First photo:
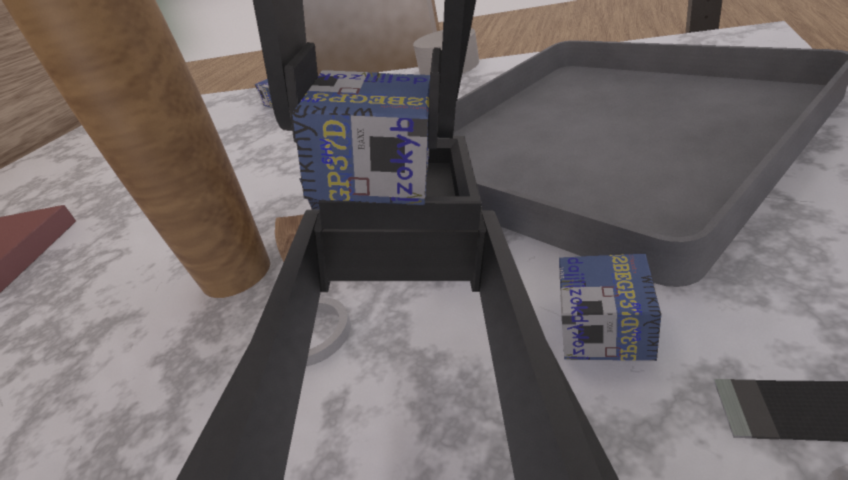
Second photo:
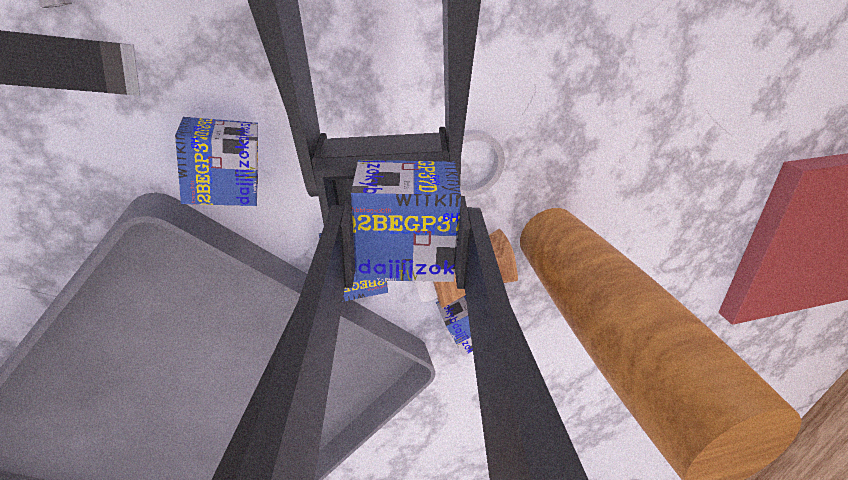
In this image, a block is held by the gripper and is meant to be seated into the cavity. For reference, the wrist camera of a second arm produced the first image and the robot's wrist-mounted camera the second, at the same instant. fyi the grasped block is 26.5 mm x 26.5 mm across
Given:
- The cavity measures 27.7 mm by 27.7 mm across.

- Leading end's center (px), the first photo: [371, 174]
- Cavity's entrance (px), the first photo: [401, 163]
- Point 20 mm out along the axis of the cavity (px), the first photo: [401, 85]
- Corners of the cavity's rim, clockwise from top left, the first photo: [350, 140], [450, 141], [460, 192], [340, 191]
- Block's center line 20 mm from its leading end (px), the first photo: [369, 92]
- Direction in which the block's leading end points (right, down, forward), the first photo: [-0.03, 0.81, 0.59]
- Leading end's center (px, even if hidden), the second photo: [406, 202]
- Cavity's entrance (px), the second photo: [384, 222]
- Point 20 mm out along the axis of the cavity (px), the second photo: [380, 261]
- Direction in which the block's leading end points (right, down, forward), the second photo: [-0.02, -0.55, 0.84]
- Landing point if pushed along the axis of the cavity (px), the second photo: [406, 201]
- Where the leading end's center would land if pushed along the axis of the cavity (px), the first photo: [372, 176]
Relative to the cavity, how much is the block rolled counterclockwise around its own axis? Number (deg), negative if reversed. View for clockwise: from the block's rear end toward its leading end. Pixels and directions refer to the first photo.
-5
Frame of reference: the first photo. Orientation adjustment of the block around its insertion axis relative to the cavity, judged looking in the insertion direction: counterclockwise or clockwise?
counterclockwise
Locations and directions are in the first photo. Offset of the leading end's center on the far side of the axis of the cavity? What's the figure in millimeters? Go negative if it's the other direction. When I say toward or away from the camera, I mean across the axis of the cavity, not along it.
-6
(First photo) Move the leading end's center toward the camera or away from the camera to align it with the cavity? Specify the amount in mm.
Away, 6 mm
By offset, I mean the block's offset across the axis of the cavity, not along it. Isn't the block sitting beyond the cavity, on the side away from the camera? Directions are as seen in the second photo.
No
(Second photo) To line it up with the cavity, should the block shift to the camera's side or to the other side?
the other side
